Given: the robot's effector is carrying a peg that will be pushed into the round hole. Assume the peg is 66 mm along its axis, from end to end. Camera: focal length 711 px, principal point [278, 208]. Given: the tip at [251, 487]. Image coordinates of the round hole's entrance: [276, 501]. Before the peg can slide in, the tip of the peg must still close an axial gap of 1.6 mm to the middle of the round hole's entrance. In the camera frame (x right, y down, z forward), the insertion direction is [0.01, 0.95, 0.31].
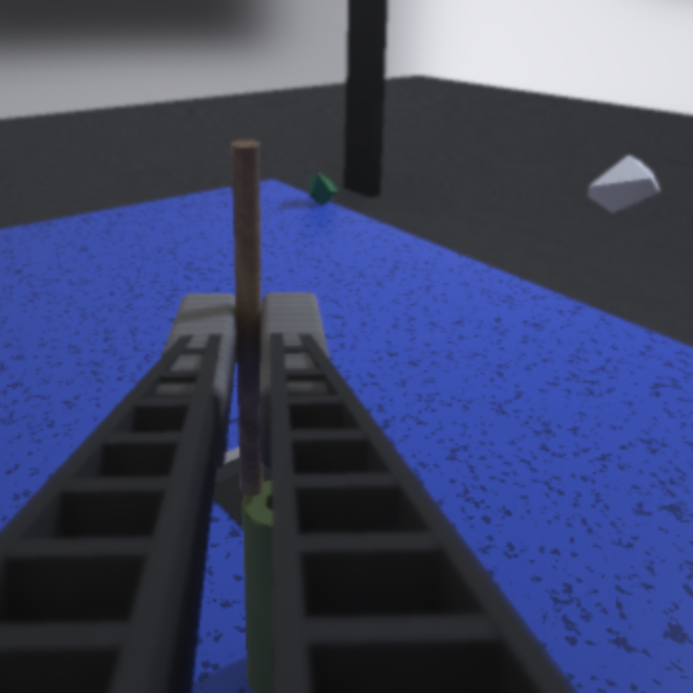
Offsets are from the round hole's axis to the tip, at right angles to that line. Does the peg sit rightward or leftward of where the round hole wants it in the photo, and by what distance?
Leftward, 4.6 mm

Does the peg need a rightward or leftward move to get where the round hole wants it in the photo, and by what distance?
Rightward, 4.6 mm

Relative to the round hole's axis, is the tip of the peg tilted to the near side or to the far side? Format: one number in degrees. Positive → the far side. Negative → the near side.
2

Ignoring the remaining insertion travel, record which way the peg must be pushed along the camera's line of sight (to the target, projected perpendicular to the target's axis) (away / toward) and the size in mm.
Toward, 2.1 mm

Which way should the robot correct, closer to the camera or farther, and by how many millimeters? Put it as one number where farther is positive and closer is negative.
-2.1 mm
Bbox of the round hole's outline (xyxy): [264, 493, 289, 510]
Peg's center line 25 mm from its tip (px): [249, 371]
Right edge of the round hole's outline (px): [289, 501]
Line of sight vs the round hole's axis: 50°
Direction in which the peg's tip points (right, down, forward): [0.00, 0.94, 0.34]
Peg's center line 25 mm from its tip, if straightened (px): [249, 369]
